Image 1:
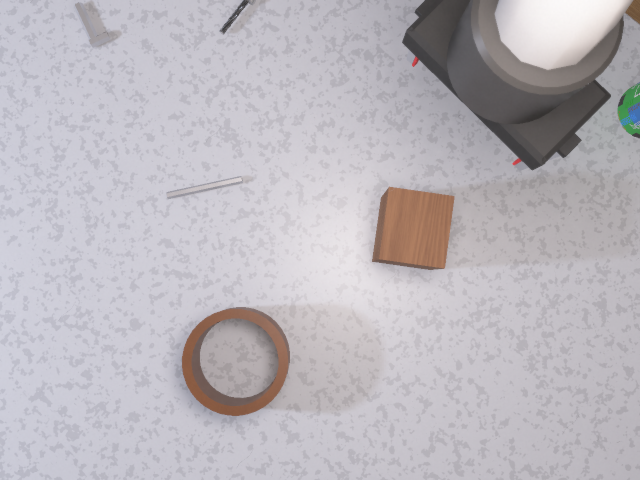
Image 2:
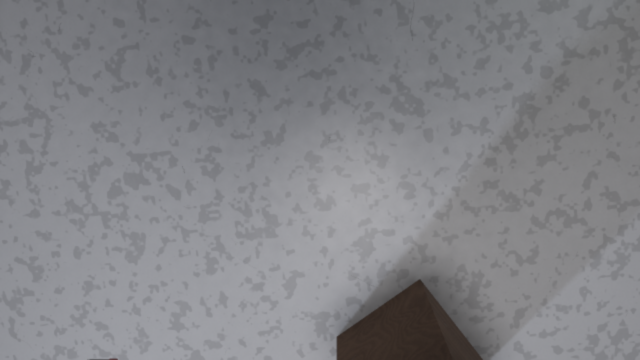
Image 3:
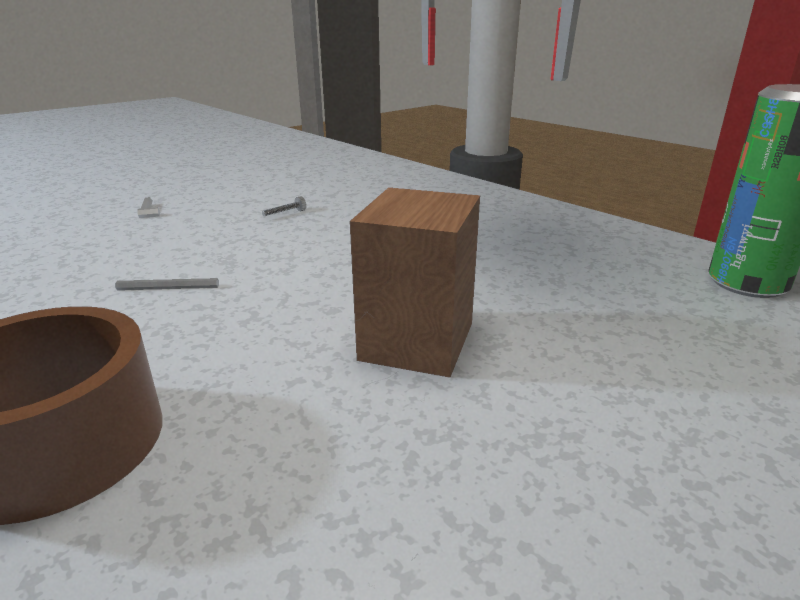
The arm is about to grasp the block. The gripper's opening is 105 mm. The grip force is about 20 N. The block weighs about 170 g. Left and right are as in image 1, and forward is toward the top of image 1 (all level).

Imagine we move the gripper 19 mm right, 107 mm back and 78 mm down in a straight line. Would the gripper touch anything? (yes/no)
yes
